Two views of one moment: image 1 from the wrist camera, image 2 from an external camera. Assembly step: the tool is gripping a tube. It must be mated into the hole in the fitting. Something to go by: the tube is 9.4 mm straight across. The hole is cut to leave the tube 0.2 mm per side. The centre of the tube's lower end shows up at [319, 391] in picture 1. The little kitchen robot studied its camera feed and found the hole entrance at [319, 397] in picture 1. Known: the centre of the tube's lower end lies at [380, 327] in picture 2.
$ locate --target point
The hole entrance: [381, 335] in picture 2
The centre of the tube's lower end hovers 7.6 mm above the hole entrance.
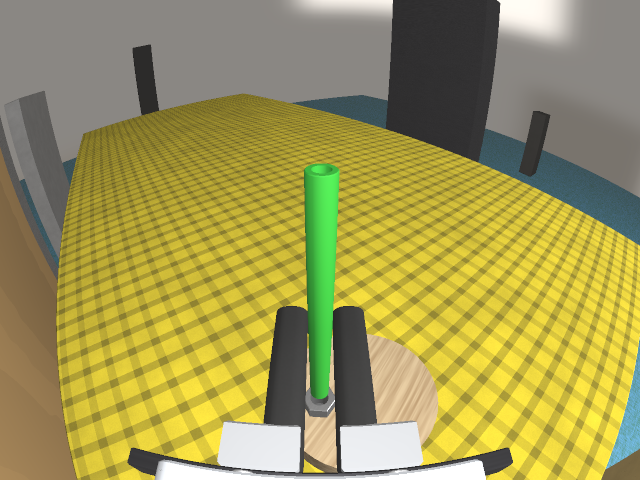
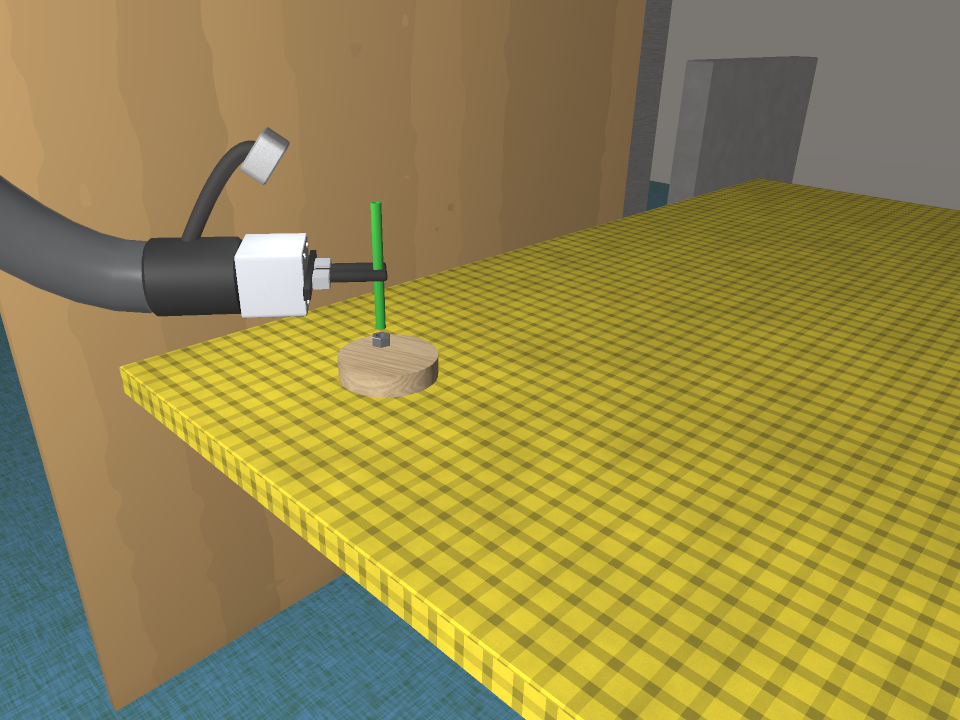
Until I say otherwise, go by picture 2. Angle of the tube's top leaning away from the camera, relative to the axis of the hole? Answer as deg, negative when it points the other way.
0
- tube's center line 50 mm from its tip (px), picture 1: [320, 334]
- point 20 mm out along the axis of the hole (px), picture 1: [319, 380]
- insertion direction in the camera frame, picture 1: [0.00, 0.82, 0.58]
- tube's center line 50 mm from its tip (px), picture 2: [378, 277]
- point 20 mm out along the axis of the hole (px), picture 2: [380, 315]
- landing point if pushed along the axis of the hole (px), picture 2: [381, 335]
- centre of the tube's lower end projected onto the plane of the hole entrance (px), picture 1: [319, 397]
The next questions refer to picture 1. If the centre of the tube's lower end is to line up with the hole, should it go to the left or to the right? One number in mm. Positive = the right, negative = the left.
0.0
